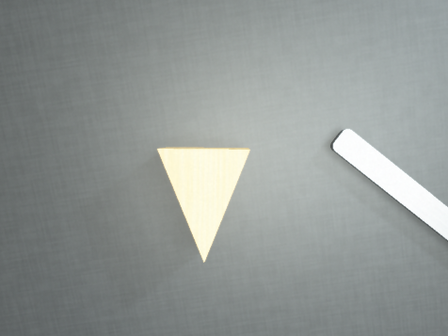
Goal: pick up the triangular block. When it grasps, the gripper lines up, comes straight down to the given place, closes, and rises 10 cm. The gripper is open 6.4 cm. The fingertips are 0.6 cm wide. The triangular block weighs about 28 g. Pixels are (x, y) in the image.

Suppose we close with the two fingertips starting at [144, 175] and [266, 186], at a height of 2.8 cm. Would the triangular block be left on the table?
No
